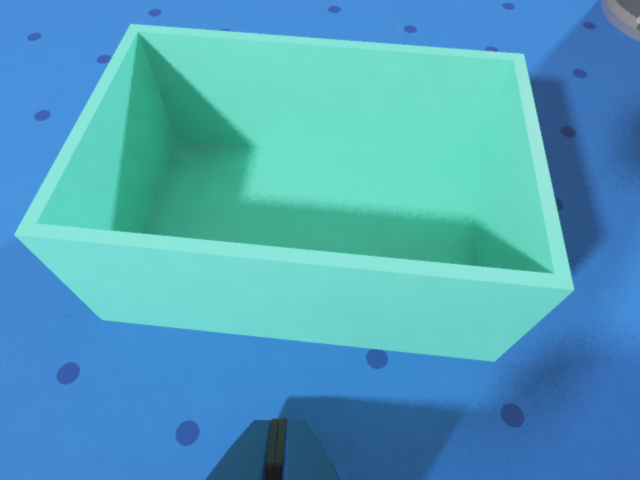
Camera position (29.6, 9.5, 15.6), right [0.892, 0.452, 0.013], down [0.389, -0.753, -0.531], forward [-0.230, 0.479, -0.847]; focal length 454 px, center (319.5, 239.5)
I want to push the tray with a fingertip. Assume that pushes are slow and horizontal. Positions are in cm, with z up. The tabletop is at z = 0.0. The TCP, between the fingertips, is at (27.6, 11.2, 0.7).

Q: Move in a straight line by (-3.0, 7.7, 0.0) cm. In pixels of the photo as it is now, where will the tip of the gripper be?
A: (309, 213)

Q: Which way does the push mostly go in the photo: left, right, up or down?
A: up

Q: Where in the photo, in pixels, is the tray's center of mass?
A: (309, 200)

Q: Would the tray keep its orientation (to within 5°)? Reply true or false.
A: true
